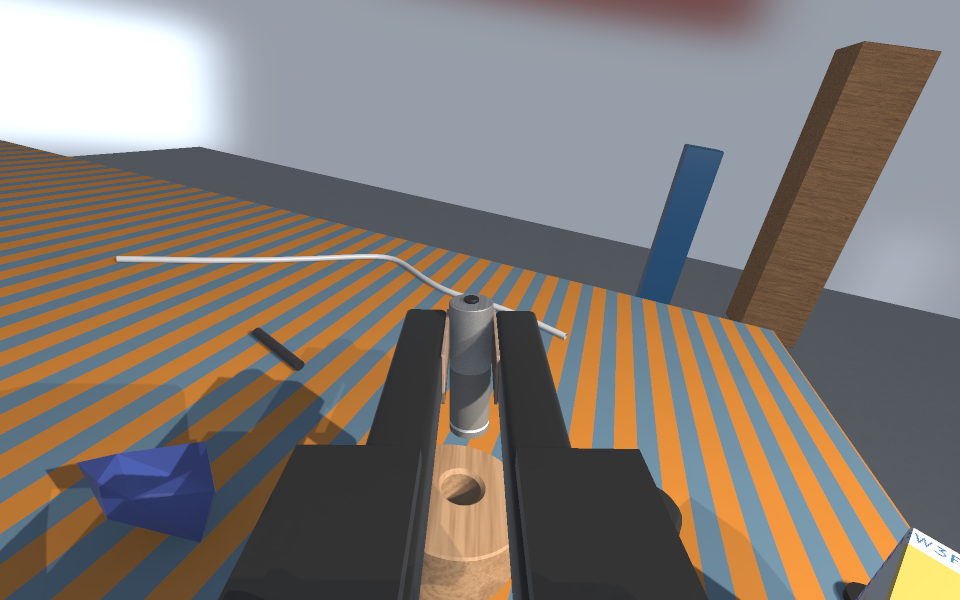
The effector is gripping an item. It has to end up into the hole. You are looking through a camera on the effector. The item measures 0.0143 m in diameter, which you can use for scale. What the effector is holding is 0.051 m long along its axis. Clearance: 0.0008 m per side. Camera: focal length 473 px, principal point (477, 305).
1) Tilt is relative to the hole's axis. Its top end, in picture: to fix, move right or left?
right
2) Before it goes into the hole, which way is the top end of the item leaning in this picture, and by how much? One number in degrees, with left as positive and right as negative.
8°
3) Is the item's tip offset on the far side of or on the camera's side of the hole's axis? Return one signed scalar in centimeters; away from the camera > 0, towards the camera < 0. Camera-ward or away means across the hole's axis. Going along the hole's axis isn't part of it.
-0.1
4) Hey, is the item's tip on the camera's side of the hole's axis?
Yes
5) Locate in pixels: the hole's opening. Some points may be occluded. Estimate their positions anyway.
(461, 486)
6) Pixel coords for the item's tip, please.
(469, 426)
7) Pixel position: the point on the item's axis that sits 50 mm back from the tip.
(471, 301)
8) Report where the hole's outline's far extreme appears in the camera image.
(464, 471)
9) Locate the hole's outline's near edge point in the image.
(458, 501)
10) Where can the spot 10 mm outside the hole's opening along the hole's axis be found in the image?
(465, 466)
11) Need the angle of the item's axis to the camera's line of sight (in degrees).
51 degrees
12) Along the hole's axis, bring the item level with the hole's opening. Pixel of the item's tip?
(457, 488)
